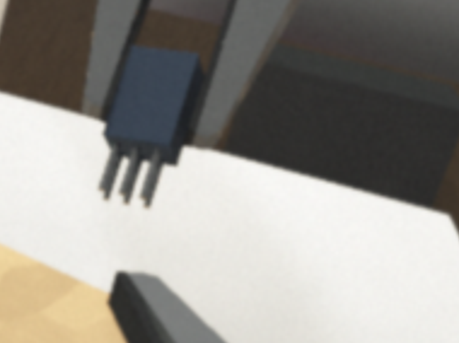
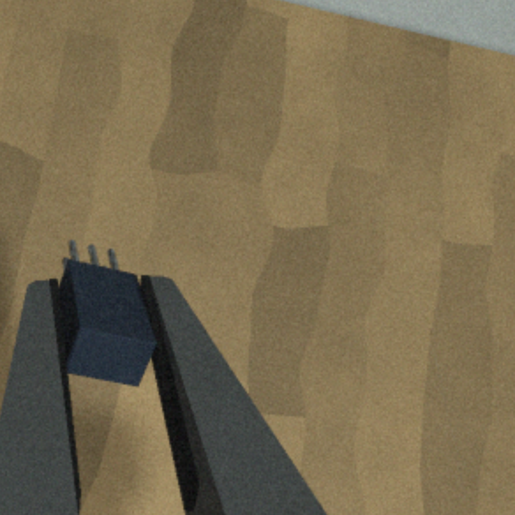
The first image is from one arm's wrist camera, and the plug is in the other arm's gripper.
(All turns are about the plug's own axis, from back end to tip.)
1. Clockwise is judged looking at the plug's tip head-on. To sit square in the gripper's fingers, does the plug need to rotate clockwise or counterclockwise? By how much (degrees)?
17° clockwise
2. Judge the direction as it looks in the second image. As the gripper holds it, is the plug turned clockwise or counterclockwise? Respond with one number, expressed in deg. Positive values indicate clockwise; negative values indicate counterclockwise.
+17
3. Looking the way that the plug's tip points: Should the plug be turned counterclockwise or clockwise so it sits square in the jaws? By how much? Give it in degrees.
17° counterclockwise
